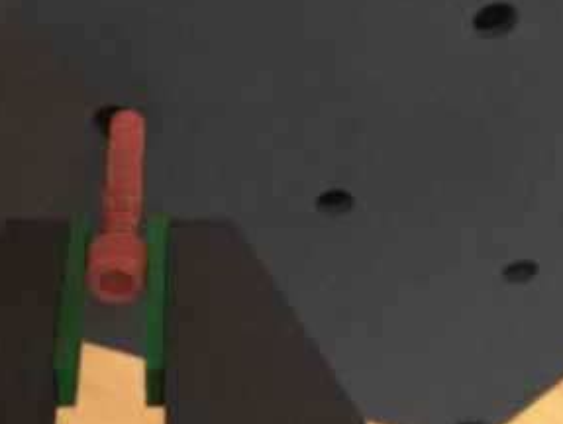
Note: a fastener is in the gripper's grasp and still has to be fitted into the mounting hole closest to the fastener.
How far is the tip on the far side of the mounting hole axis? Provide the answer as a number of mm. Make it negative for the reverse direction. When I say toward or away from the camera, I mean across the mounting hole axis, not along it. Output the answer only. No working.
-0.2
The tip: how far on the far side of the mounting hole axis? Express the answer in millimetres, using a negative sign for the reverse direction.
-0.2
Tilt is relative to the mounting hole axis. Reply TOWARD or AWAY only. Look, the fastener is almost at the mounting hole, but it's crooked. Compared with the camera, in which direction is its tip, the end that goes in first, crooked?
AWAY
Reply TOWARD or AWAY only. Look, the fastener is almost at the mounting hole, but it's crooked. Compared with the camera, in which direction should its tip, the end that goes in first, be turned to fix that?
TOWARD
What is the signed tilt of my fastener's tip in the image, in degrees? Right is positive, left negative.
3.3°
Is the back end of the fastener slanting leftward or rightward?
It slants leftward.
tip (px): (127, 123)
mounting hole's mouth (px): (113, 122)
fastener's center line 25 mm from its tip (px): (117, 263)
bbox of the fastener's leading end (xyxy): [111, 109, 143, 136]
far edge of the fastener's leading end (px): (127, 136)
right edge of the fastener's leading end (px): (143, 123)
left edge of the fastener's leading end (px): (111, 123)
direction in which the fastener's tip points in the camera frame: [0.00, -0.59, 0.81]
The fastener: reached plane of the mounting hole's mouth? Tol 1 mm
yes
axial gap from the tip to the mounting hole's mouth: 0.4 mm
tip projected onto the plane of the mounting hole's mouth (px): (127, 121)
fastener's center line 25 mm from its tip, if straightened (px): (132, 283)
